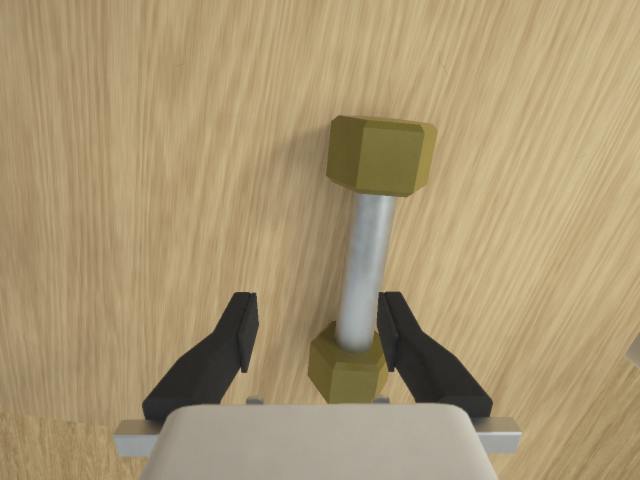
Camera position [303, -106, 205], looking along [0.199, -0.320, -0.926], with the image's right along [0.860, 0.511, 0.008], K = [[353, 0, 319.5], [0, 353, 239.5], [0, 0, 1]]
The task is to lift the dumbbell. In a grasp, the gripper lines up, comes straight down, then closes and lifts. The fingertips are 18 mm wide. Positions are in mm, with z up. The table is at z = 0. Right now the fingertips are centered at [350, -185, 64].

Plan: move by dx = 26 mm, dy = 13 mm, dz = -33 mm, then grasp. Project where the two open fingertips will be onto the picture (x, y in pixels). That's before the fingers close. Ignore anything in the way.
[319, 279] and [419, 278]

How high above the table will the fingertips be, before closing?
31 mm

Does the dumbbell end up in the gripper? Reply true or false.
false

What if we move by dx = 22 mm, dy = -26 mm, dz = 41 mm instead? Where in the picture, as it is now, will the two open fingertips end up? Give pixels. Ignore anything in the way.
[261, 437] and [402, 436]

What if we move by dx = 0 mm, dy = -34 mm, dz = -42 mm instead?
[243, 312] and [335, 311]
